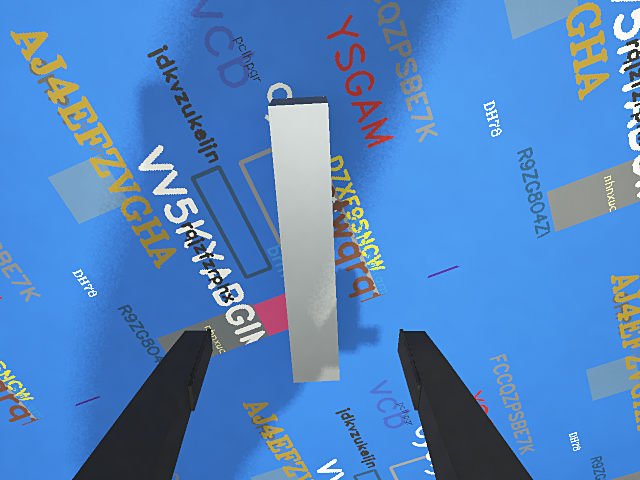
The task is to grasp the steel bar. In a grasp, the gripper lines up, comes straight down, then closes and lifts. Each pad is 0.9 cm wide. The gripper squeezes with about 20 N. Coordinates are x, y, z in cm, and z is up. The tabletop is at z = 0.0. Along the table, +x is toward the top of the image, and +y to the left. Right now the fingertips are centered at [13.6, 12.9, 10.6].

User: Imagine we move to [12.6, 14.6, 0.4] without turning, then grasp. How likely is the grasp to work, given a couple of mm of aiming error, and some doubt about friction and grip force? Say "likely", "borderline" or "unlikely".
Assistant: borderline

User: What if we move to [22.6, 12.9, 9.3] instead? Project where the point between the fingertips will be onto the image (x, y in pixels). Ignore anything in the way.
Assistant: [301, 31]

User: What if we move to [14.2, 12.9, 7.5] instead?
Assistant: [305, 275]

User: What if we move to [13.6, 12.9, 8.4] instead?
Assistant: [306, 302]

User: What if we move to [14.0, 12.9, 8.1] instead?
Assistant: [305, 288]

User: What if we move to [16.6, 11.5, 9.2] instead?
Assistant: [348, 233]

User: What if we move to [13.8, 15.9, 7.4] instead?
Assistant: [226, 284]

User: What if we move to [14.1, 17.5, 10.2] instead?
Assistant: [162, 319]

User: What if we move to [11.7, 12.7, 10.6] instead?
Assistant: [313, 386]
